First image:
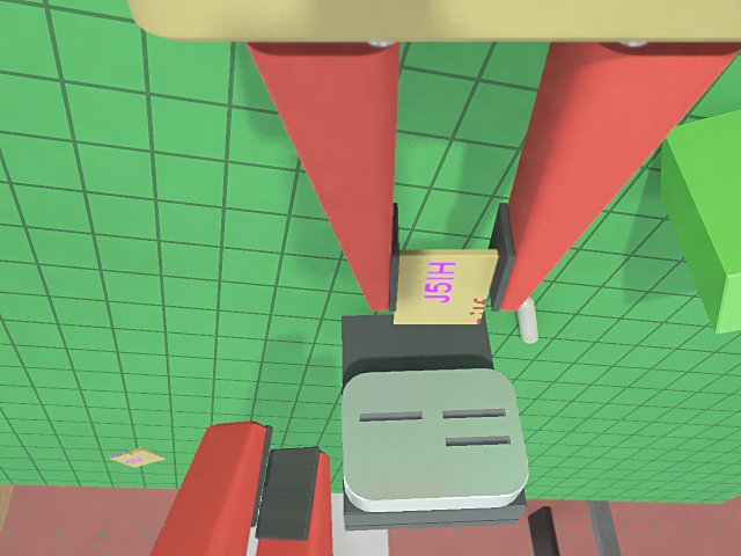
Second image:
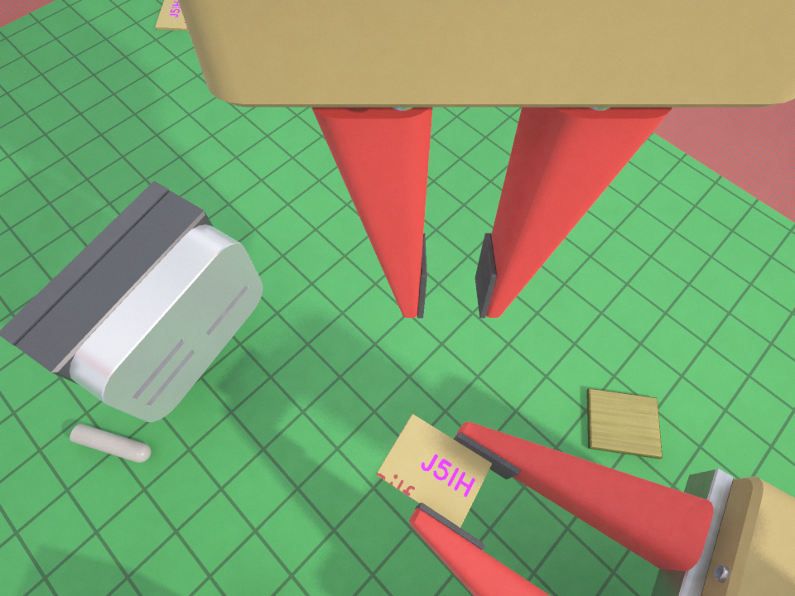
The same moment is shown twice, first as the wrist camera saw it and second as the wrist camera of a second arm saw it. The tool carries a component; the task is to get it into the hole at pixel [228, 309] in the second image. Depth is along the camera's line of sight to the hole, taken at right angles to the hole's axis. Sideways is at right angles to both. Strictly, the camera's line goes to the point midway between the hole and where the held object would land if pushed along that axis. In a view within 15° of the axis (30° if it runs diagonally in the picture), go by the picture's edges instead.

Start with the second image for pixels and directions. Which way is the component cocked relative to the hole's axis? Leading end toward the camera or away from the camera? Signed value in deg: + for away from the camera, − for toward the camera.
0
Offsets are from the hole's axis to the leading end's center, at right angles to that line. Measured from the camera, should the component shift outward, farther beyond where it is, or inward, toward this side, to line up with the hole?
Outward
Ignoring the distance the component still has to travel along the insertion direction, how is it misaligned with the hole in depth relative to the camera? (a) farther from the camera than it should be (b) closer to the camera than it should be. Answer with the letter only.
b
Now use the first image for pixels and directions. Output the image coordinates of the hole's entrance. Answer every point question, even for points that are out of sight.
(391, 416)
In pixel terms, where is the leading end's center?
(436, 321)
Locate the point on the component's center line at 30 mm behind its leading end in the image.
(446, 257)
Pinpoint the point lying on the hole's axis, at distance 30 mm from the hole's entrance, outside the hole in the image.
(393, 383)
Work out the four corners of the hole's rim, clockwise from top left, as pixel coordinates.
(359, 413), (422, 411), (423, 419), (359, 421)
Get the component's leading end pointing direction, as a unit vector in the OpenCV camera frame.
[0.00, 0.57, 0.82]
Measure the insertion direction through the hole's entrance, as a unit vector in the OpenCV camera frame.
[0.00, 0.57, 0.82]
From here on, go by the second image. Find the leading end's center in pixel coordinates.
(394, 443)
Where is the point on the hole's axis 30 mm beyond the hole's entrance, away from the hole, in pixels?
(287, 346)
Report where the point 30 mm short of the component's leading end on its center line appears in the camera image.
(470, 492)
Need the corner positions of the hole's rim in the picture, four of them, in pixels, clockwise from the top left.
(246, 283), (248, 287), (208, 335), (205, 332)
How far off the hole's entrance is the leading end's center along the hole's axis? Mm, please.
85.4 mm
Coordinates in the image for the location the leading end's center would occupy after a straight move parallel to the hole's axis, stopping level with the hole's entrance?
(205, 322)
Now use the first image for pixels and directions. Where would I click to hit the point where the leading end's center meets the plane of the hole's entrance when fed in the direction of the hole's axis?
(417, 433)
